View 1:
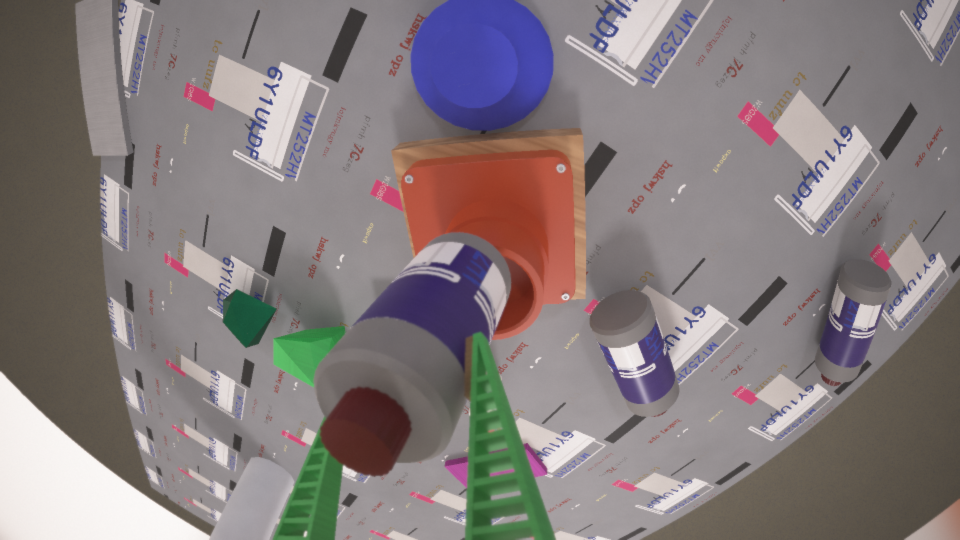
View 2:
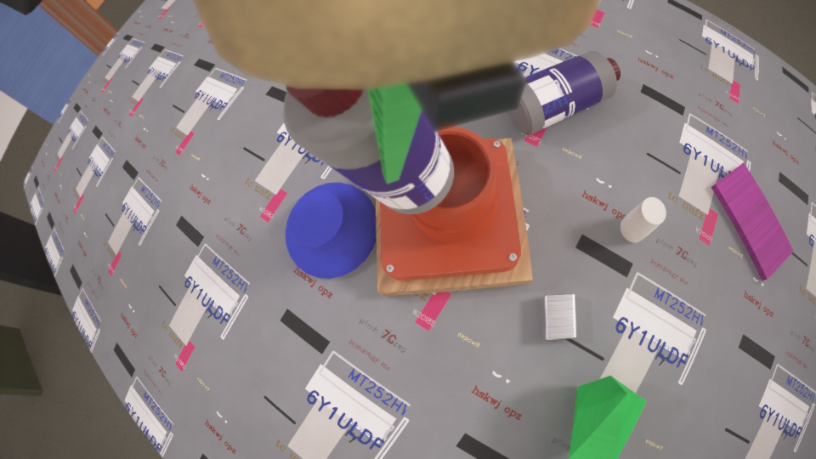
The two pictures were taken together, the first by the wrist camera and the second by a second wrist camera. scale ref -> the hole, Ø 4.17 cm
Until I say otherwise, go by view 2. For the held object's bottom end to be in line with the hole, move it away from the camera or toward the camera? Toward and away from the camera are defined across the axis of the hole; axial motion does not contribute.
Away
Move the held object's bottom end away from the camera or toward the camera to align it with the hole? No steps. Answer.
Away
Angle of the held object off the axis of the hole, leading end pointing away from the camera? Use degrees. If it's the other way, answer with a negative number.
4
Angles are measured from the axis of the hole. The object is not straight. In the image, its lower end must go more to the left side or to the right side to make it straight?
left
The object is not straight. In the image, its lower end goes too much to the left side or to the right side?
right
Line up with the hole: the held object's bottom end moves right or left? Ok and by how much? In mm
Right, 16.1 mm
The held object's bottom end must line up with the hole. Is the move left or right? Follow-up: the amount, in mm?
Right, 16.1 mm
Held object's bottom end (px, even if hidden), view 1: (463, 276)
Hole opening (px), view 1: (485, 295)
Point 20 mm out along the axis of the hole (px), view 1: (479, 323)
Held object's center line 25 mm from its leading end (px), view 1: (444, 306)
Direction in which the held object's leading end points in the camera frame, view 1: [0.24, -0.43, 0.87]
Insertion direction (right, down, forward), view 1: [0.14, -0.53, 0.84]
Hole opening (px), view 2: (446, 168)
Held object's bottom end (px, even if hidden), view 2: (414, 175)
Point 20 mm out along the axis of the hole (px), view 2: (442, 148)
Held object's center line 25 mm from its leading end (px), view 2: (397, 156)
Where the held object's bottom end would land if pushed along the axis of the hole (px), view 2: (417, 182)
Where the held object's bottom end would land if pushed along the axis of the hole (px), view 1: (467, 266)
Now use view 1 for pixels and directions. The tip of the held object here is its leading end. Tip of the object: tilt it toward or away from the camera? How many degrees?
Toward, 4°
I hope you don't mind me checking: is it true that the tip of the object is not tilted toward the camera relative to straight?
Yes
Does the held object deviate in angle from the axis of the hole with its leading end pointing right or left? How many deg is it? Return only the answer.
Right, 7 degrees
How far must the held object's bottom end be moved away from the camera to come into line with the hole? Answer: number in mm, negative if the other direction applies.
12.3
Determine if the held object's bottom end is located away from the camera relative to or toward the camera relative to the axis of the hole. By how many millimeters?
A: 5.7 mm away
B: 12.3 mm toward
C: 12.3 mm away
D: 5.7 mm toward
B
